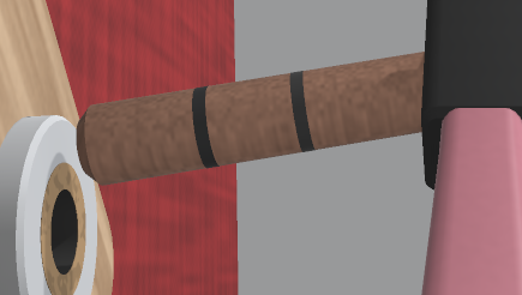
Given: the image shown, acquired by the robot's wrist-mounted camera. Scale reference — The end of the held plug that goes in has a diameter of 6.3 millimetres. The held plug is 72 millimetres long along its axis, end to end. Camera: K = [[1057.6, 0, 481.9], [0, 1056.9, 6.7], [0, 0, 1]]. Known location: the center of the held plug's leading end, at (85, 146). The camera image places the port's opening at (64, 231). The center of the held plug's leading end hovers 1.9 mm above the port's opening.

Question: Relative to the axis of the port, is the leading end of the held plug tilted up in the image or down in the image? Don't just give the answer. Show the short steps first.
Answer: Leading end at (85, 146)
20 mm back along its center line: (341, 105)
If it were straight, that would be at (343, 130)
The difference has a component of 25.9 px up in the image
At about 12.63 px/mm, that's 25.9 / 12.63 = 2.1 mm
Its back end leans asin(2.1 / 20) = 6° that way, so its leading end points down in the image
So: Down
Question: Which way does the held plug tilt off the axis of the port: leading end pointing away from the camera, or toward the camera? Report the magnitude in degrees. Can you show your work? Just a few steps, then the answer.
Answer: If it were straight, the held plug would be seen about 73° from end-on
It's seen about 74° from end-on
Its back end leans 74 - 73 = 1° away from the camera, so its leading end points toward the camera
So: Toward, 1°
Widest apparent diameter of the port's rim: 85 px
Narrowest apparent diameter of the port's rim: 27 px
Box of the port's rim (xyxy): [50, 189, 77, 274]
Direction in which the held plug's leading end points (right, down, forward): [-0.98, 0.15, -0.09]
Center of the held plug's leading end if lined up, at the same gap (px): (89, 229)
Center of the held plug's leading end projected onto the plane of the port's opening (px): (59, 148)
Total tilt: 6°
